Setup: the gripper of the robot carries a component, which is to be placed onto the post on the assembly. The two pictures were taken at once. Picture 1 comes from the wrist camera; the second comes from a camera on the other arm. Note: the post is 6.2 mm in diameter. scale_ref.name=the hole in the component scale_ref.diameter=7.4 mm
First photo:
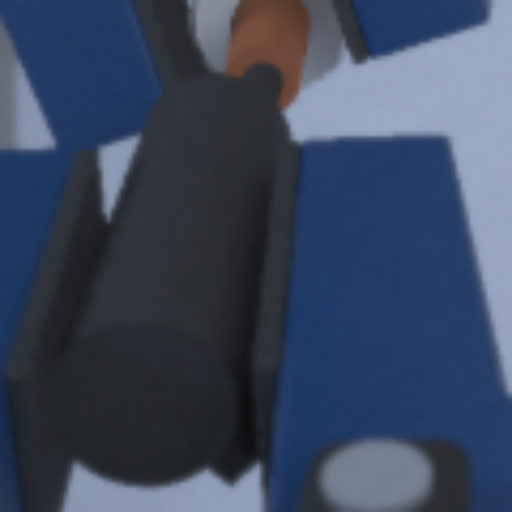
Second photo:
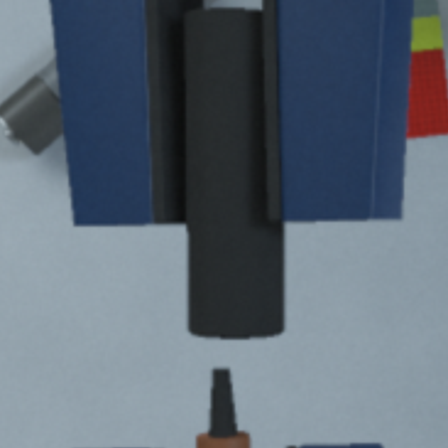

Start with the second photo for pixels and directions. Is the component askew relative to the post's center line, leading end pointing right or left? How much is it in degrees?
Left, 1.6°
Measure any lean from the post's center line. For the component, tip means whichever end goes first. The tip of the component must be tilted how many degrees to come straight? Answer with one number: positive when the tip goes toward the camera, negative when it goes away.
+2.0°
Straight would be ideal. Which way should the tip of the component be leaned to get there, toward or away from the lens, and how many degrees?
Toward the lens, 2.0°
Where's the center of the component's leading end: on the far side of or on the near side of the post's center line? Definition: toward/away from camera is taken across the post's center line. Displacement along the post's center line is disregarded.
Near side
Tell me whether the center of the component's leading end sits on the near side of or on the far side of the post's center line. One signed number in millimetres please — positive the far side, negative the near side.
-1.7
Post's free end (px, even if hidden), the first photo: [256, 124]
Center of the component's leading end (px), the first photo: [218, 139]
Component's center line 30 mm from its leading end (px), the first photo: [146, 390]
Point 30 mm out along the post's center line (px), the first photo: [220, 371]
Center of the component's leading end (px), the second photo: [236, 333]
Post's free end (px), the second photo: [221, 368]
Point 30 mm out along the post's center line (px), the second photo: [211, 74]
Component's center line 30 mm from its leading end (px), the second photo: [235, 30]
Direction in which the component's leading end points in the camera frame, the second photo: [-0.01, 0.99, 0.12]
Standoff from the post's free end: 3.8 mm
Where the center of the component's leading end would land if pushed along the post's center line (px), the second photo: [237, 370]
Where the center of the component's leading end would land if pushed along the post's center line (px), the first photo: [223, 113]
